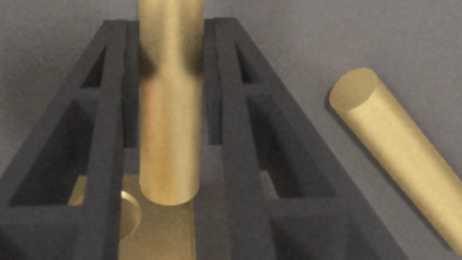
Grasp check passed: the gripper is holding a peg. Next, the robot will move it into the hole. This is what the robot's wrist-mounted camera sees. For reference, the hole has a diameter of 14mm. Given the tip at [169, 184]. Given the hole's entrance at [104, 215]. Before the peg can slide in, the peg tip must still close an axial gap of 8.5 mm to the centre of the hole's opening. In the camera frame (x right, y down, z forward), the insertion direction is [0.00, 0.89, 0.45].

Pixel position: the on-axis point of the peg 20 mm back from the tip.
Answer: [170, 103]

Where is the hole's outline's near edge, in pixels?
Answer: [104, 241]

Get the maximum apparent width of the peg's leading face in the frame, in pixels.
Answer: 58

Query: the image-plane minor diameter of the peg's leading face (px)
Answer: 40

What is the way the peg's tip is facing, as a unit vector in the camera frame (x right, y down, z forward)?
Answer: [-0.03, 0.91, 0.42]

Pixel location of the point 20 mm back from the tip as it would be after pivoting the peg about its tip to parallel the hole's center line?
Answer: [168, 105]

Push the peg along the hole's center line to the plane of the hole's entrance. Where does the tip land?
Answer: [170, 215]

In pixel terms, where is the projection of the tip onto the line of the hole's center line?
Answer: [101, 184]

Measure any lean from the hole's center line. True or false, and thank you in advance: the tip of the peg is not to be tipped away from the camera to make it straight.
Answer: False

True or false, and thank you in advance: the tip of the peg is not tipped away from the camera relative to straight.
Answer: True

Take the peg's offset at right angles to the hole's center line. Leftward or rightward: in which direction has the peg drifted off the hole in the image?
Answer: Rightward

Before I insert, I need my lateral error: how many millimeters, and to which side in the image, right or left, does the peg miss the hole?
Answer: 13.6 mm, right

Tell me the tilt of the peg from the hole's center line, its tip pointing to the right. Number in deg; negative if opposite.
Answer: -2

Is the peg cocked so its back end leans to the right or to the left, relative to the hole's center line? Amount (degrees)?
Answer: 2° right
